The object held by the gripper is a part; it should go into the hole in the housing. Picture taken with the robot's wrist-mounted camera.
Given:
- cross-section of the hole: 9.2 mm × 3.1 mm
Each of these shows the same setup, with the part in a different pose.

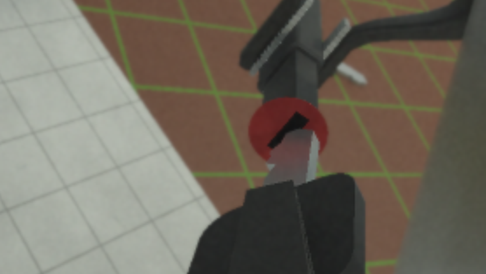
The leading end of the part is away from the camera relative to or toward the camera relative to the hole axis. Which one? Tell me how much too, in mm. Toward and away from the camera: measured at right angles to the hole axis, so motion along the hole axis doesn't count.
Away, 0.6 mm

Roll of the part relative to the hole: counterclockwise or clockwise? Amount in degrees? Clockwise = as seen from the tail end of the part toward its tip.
Clockwise, 27 degrees

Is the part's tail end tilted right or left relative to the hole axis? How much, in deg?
Left, 5 degrees

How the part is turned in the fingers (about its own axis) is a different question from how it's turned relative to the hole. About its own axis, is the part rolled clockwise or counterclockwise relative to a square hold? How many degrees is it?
Counterclockwise, 13 degrees

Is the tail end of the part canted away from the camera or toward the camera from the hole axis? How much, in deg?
Toward, 4 degrees

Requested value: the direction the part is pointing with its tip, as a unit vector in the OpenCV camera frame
[0.16, -0.25, 0.96]

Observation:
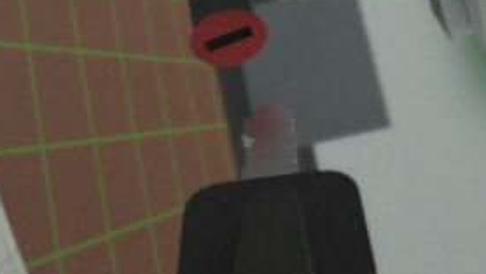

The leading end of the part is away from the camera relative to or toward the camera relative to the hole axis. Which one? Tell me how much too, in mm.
Away, 7.7 mm

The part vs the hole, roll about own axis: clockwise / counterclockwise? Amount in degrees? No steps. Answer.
Clockwise, 12 degrees

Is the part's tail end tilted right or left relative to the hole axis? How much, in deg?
Left, 7 degrees

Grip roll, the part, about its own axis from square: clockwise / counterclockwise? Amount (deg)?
Clockwise, 6 degrees

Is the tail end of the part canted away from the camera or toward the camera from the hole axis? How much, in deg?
Toward, 18 degrees

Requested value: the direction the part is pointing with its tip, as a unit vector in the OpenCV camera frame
[0.00, -0.37, 0.93]

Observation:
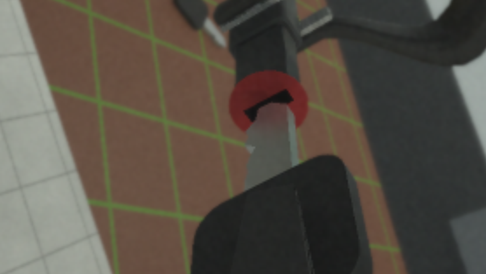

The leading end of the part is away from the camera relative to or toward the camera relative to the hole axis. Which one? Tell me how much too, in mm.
Away, 0.1 mm

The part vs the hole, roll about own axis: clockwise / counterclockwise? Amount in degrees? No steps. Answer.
0 degrees

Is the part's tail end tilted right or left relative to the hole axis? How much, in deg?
0 degrees

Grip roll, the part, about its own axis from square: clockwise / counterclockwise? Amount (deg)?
Counterclockwise, 17 degrees

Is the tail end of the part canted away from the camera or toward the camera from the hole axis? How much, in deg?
0 degrees

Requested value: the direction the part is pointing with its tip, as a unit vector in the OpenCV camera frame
[0.01, -0.37, 0.93]

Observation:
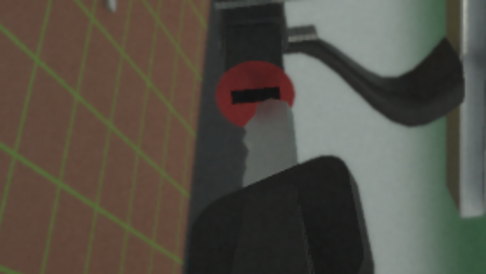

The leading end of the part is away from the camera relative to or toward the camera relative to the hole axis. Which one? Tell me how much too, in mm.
Toward, 0.2 mm

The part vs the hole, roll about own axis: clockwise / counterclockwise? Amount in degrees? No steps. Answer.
Counterclockwise, 22 degrees

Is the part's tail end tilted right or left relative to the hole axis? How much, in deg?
0 degrees

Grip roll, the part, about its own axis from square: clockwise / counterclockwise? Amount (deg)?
Counterclockwise, 13 degrees

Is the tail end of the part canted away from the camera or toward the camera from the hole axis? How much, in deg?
Away, 1 degree

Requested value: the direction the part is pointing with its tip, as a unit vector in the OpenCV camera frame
[0.00, -0.39, 0.92]

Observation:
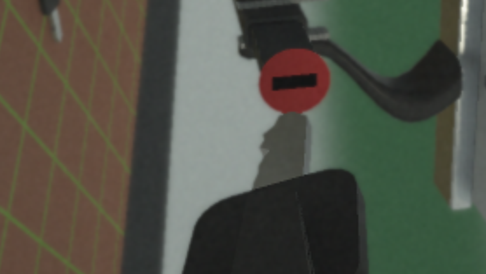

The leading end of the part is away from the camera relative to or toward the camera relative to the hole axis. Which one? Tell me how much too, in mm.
Toward, 1.2 mm

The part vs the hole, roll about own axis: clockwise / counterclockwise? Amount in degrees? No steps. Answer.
Counterclockwise, 20 degrees

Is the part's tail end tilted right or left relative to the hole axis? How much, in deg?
Left, 13 degrees

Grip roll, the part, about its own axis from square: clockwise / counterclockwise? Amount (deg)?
Counterclockwise, 8 degrees

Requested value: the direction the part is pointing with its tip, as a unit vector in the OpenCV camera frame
[0.12, -0.33, 0.94]

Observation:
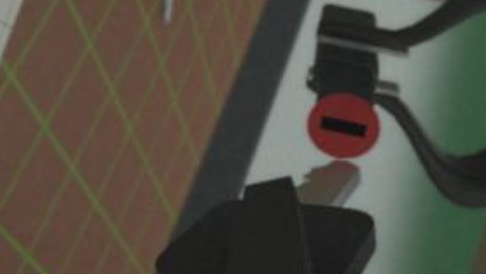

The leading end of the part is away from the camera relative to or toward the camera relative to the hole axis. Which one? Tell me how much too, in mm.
0.0 mm

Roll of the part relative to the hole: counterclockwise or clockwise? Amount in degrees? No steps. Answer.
Counterclockwise, 18 degrees

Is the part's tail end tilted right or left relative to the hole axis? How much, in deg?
Left, 16 degrees

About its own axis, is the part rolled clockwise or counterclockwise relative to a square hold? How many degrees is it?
Clockwise, 2 degrees

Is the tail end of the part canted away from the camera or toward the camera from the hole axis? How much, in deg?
Toward, 10 degrees

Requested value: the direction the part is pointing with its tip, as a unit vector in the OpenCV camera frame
[0.42, -0.09, 0.90]

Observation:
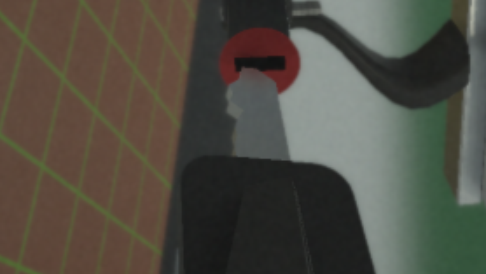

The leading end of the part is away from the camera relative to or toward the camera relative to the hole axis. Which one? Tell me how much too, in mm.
Away, 0.1 mm

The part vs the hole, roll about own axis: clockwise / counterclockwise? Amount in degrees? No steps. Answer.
Clockwise, 15 degrees

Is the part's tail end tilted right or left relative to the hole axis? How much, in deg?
Right, 5 degrees

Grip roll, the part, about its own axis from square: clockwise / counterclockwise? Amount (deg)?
Clockwise, 27 degrees

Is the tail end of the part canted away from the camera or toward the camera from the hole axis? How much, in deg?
Away, 11 degrees

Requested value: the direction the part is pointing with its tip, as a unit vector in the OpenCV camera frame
[-0.10, -0.54, 0.84]

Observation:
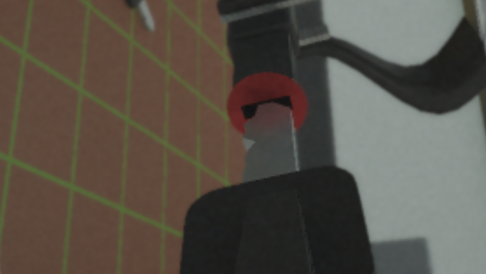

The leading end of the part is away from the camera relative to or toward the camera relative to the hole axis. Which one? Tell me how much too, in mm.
0.0 mm

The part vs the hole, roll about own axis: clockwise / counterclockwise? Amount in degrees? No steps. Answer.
0 degrees

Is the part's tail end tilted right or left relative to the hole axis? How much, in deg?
0 degrees

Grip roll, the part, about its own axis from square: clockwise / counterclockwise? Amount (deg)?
0 degrees

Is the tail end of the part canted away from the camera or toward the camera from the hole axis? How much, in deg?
0 degrees

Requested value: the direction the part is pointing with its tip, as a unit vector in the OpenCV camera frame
[0.00, -0.37, 0.93]
